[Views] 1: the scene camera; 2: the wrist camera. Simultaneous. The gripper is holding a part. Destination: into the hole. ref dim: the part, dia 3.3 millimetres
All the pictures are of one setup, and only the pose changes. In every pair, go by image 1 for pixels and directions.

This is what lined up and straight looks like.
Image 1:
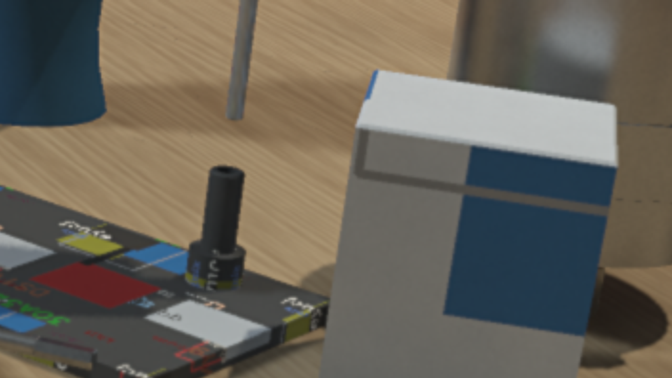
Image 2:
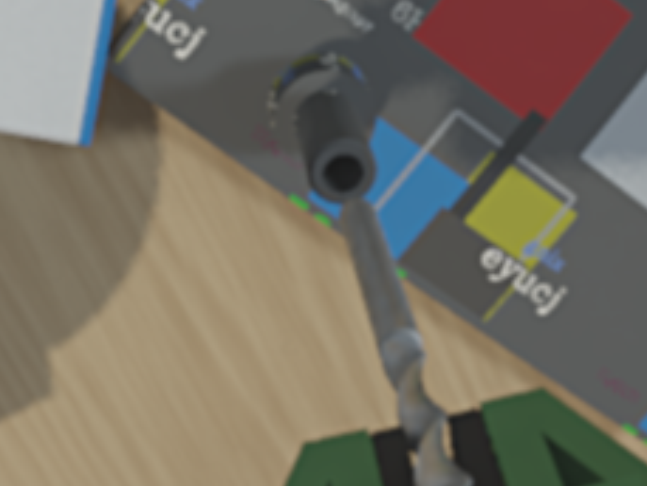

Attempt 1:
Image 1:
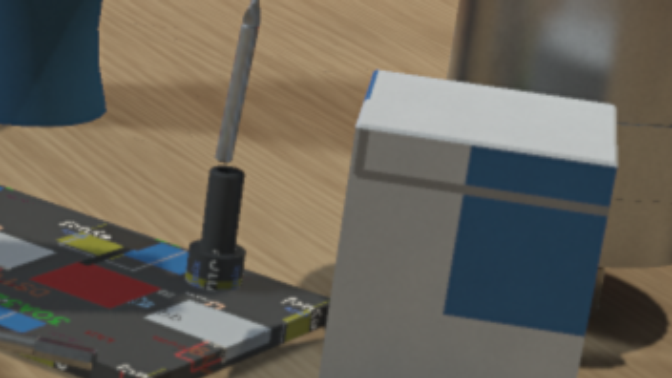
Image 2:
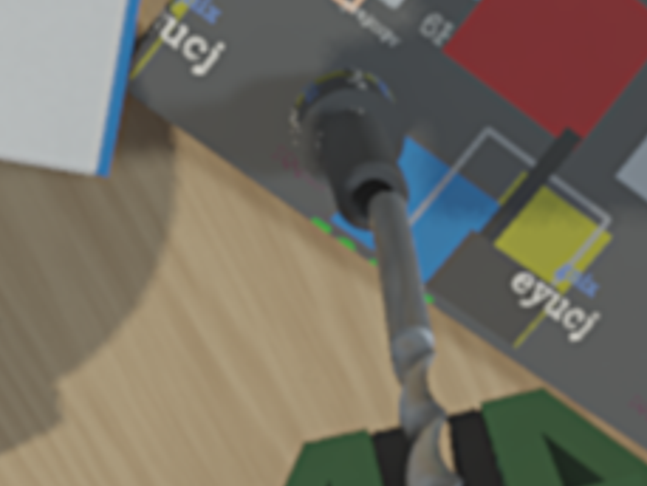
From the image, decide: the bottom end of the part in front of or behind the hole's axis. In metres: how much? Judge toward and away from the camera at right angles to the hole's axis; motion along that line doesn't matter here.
0.000 m
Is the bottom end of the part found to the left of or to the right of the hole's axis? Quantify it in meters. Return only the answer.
Left, 0.001 m

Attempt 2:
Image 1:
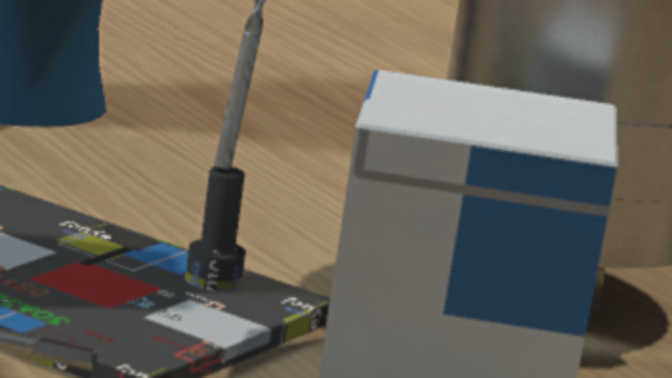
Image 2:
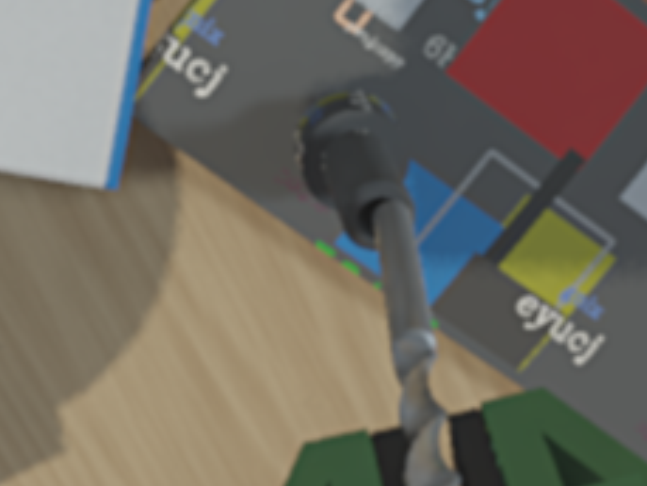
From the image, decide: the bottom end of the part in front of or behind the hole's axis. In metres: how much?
0.000 m
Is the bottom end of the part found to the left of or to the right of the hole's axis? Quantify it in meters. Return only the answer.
Left, 0.001 m
